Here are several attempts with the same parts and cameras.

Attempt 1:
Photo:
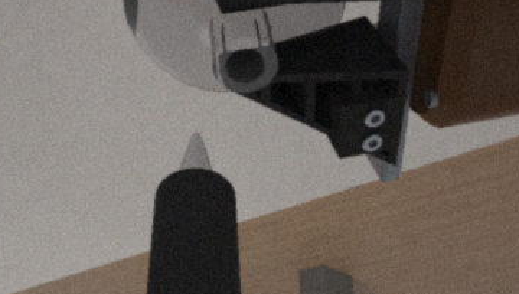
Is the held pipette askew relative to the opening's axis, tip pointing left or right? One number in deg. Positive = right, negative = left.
2

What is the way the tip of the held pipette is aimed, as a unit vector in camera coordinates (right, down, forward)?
[0.00, -0.61, 0.79]

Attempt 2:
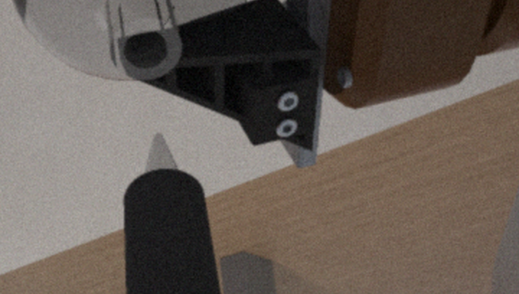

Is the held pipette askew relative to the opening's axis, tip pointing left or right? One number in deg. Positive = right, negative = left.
3

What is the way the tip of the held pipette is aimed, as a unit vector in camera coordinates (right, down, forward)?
[-0.11, -0.61, 0.79]

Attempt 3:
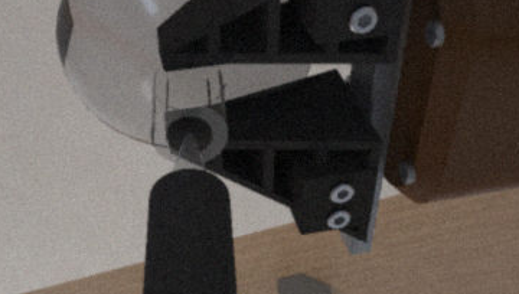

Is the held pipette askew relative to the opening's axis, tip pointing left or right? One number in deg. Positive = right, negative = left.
1

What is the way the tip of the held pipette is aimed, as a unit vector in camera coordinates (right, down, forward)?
[-0.02, -0.61, 0.80]

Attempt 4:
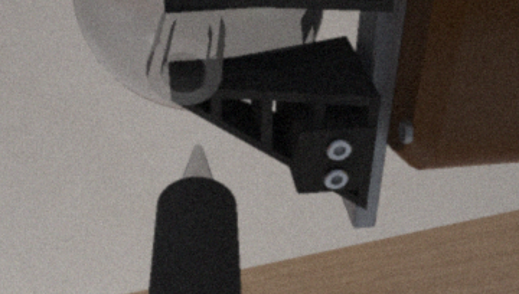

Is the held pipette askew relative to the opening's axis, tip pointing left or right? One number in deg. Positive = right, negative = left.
-4

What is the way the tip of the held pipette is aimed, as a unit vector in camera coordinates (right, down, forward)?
[0.01, -0.57, 0.82]

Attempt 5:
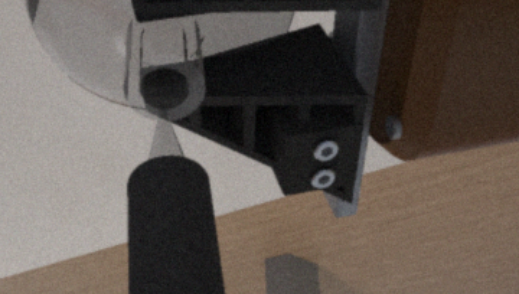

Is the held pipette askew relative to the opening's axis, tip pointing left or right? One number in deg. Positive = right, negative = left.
-2

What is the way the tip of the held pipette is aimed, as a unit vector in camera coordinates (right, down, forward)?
[-0.09, -0.67, 0.74]
